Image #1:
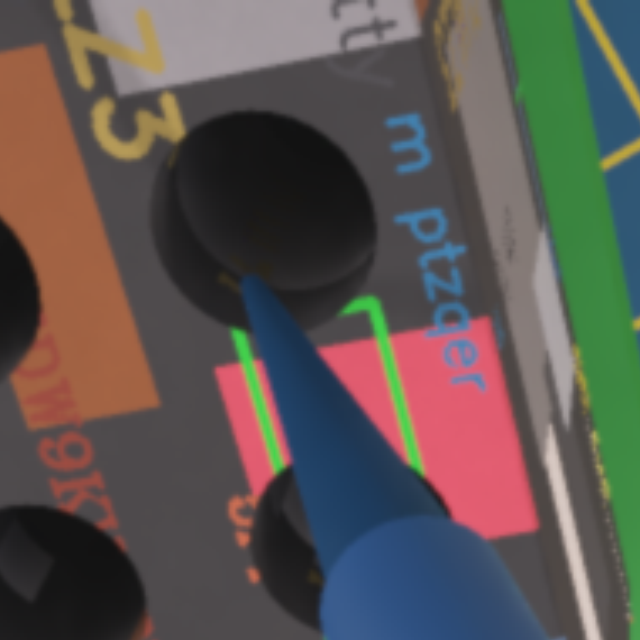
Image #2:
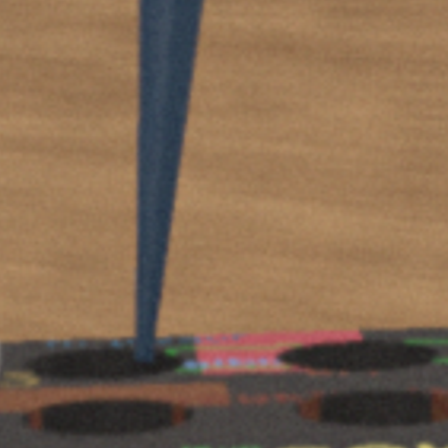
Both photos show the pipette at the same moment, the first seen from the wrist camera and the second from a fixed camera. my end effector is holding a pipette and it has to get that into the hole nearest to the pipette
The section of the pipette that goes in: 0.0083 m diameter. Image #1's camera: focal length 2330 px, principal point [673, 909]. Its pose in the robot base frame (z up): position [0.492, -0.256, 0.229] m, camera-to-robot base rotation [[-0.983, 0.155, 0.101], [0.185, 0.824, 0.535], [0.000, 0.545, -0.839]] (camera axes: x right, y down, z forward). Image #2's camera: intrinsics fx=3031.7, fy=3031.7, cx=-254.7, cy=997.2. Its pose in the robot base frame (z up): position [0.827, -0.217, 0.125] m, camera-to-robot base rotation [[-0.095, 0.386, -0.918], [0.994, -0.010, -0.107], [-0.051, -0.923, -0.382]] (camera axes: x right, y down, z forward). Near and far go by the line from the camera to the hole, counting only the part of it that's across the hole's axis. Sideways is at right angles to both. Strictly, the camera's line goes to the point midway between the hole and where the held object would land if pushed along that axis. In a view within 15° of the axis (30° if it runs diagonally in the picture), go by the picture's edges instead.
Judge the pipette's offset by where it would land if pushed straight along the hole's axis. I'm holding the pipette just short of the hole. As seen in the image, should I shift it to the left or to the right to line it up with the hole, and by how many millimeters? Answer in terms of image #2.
To the left, 3.8 mm
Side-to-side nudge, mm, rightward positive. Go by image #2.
-3.8 mm
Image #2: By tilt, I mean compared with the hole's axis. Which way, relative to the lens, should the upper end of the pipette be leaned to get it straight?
Toward the lens
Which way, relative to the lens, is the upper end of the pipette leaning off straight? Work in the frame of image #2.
Away from the lens
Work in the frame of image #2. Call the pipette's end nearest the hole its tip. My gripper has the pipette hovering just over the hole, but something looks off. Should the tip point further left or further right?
Further right.
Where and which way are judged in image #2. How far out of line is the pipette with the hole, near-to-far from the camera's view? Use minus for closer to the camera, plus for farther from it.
-1.8 mm
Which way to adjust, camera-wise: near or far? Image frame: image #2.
Far.
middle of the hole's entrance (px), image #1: [263, 226]
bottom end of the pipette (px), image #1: [252, 286]
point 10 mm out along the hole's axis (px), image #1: [241, 271]
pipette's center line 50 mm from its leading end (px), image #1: [412, 598]
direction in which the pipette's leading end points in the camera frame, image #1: [-0.31, -0.54, 0.78]
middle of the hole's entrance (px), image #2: [103, 363]
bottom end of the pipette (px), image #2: [143, 362]
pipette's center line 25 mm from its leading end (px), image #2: [163, 97]
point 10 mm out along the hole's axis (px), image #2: [103, 259]
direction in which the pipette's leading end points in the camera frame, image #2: [-0.07, 0.99, 0.10]
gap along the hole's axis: 0.0004 m
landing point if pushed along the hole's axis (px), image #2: [143, 366]
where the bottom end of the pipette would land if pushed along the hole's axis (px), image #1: [253, 284]
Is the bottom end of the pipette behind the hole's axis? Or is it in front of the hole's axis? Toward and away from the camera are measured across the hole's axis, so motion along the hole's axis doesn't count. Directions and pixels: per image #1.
behind
